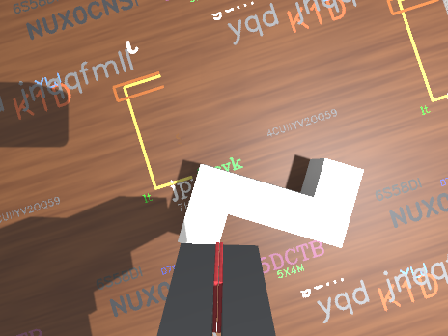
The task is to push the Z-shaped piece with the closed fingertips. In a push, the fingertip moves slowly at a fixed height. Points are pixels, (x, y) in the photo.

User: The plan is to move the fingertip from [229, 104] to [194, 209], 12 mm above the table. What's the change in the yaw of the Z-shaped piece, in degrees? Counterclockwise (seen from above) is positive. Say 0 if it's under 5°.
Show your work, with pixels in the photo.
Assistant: In the photo, it goes mostly down.
The center of mass is at [267, 202].
The push's line passes left of the center of mass.
Pushing down, left of the center of mass, turns it counterclockwise.
Answer: 38
